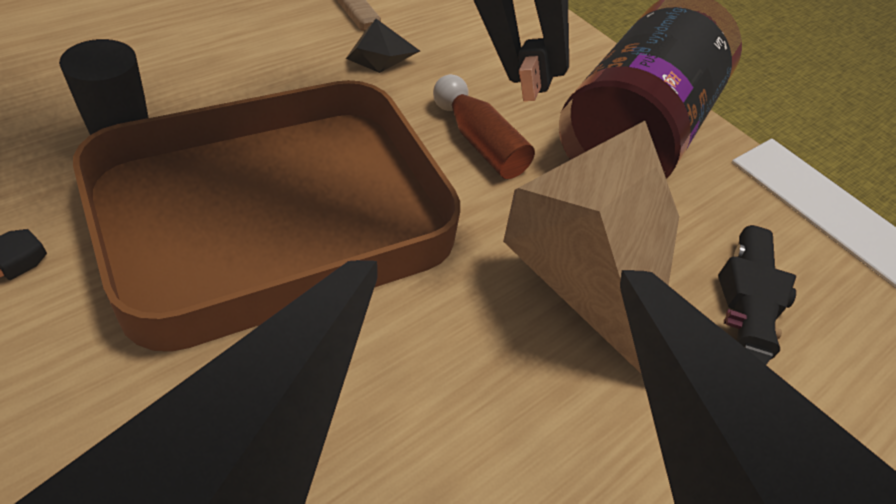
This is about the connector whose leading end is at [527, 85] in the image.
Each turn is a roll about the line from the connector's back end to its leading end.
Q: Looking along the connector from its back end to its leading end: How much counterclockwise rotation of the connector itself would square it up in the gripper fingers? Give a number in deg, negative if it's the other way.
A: -6

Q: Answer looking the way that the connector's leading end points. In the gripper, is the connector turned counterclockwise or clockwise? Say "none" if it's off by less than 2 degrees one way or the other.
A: Counterclockwise
